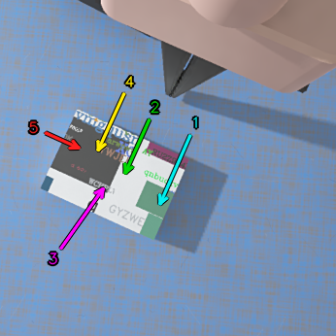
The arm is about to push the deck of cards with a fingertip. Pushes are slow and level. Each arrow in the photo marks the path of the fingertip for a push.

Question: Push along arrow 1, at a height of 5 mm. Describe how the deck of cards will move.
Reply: It slides, and turns clockwise by about 35° (seen from above).
